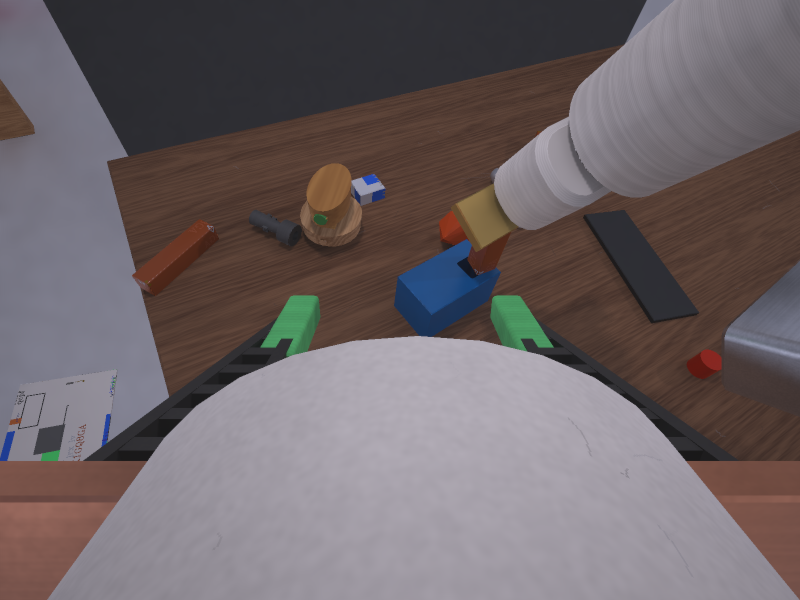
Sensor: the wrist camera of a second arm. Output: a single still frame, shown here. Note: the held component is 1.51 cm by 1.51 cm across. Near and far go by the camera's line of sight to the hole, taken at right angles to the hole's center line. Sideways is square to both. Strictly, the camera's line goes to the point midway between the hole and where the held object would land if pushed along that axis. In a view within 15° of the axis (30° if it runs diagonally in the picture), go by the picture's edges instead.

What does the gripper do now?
Swing the held component's rear end 5° away from the camera, pivoting on its leading end. Roll it 13° counterclockwise, as seen from its rear end. Move the held component 5 mm left and 3 mm towards the camera. Then guide it straight in.
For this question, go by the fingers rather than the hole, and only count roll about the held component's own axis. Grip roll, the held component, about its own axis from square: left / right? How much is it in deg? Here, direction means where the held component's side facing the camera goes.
left, 12°
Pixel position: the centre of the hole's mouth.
(472, 266)
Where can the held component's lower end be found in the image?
(481, 264)
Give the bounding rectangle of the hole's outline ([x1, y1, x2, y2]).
[456, 253, 489, 279]
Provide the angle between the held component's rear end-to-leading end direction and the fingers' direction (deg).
25°
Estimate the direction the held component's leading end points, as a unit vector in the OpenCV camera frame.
[-0.04, 0.49, 0.87]
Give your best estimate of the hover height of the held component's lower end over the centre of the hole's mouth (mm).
1 mm
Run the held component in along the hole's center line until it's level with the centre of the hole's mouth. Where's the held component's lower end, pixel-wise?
(480, 265)
